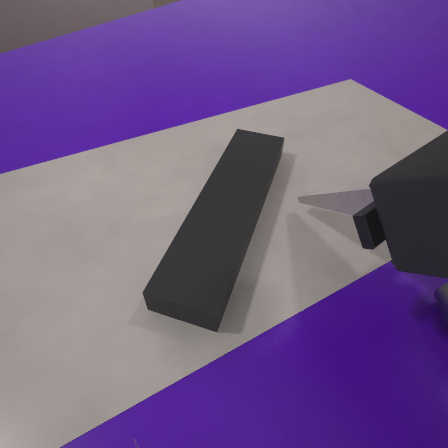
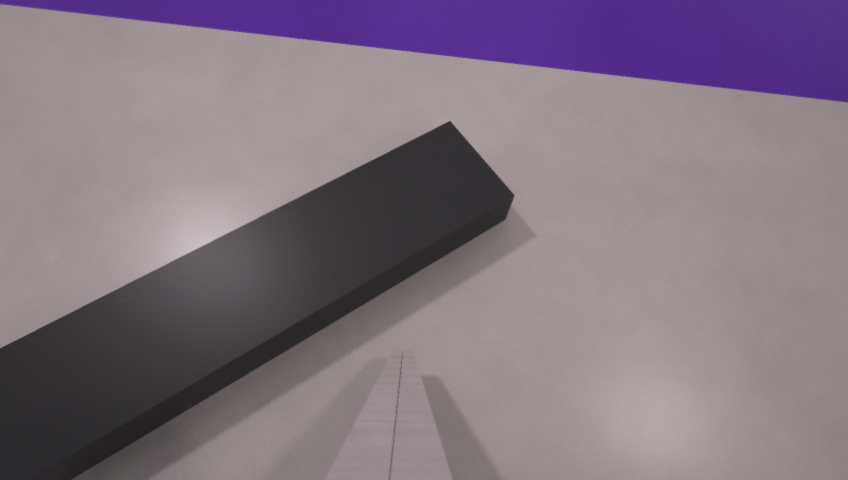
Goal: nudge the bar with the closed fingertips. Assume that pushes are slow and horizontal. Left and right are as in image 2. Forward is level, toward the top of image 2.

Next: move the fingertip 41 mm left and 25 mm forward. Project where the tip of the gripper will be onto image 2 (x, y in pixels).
(281, 278)

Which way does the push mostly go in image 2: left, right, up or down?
left

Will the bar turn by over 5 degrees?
No.

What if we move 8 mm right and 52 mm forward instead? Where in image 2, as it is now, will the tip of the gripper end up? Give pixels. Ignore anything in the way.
(429, 207)

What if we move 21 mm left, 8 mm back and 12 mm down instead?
(338, 386)

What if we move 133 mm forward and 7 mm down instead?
(410, 62)

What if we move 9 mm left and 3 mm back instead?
(371, 364)
